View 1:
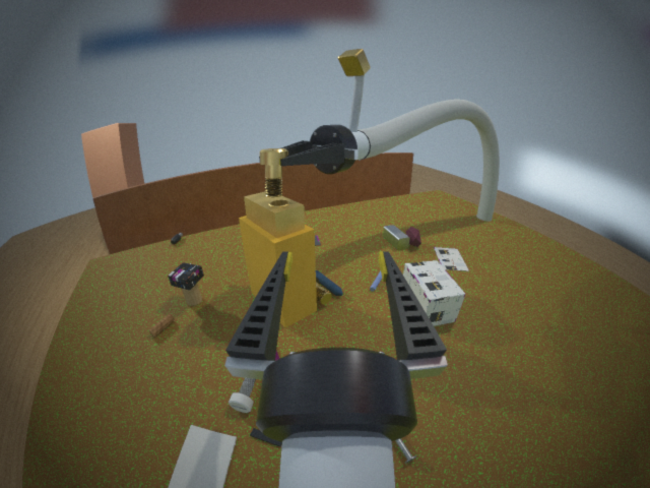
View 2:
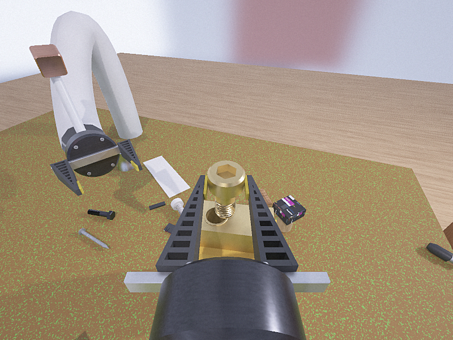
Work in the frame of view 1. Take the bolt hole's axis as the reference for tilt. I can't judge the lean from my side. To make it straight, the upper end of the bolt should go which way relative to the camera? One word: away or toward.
toward
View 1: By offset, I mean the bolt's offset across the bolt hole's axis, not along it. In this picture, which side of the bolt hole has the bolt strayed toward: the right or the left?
It has strayed toward the left.
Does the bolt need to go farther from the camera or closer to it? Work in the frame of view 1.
Closer to the camera, by 7.0 mm.
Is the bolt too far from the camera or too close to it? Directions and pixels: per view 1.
Too far from the camera, by 7.0 mm.
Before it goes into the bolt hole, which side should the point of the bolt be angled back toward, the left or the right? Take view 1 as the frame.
It should be angled back toward the right.
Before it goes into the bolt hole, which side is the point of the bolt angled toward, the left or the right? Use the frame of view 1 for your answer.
It's angled toward the left.
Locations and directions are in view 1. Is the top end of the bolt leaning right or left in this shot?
Right.
